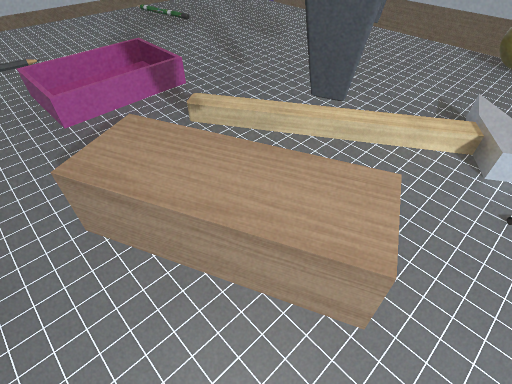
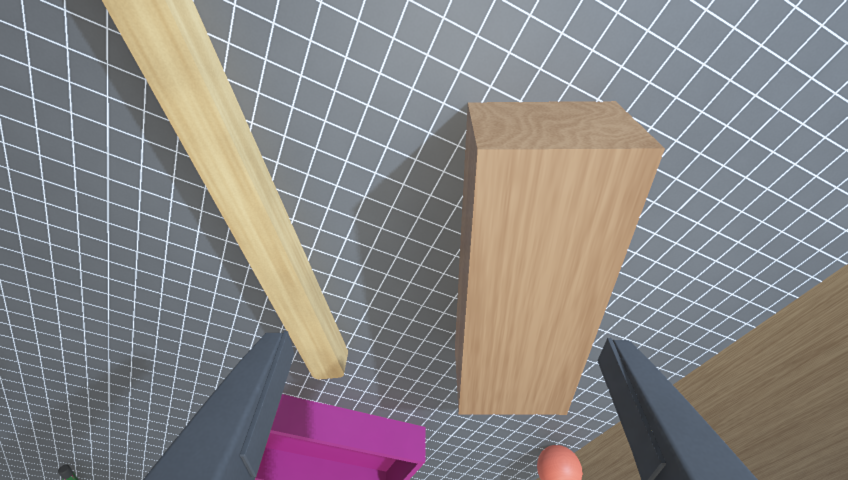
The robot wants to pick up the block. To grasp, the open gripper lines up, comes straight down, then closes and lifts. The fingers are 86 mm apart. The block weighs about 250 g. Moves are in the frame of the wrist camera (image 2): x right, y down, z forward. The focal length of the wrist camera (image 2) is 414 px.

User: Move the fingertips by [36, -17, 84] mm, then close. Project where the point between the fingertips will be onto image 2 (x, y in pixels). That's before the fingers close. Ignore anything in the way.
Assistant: [511, 266]

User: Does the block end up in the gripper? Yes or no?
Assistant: Yes

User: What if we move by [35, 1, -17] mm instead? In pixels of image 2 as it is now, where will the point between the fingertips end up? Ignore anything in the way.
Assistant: [596, 368]

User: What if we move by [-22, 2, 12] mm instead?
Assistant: [373, 340]
